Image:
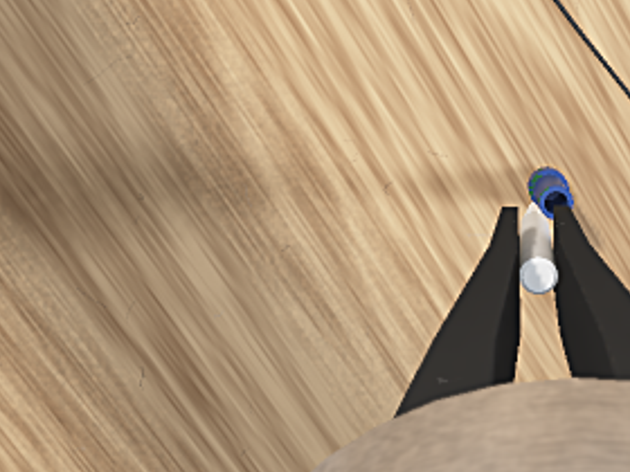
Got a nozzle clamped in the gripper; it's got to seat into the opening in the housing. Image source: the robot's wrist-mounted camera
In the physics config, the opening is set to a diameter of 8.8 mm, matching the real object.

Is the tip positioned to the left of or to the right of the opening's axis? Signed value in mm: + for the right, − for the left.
-8.7
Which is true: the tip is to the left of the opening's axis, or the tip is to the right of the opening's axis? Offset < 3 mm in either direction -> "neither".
left
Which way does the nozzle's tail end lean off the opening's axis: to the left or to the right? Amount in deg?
left, 2°
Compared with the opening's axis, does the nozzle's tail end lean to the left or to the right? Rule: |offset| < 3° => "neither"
neither
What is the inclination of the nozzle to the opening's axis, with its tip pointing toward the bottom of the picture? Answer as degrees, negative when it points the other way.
-1
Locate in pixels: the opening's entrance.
(556, 203)
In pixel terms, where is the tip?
(532, 204)
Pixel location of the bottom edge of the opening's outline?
(555, 214)
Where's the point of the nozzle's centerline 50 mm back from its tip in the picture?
(535, 242)
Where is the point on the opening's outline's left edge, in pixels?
(544, 203)
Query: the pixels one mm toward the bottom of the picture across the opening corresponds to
2.7
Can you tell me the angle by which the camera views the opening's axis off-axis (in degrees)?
12°
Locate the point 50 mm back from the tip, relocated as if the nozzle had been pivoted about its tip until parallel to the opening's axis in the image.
(543, 239)
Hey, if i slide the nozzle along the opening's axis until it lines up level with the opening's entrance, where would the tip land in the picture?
(532, 203)
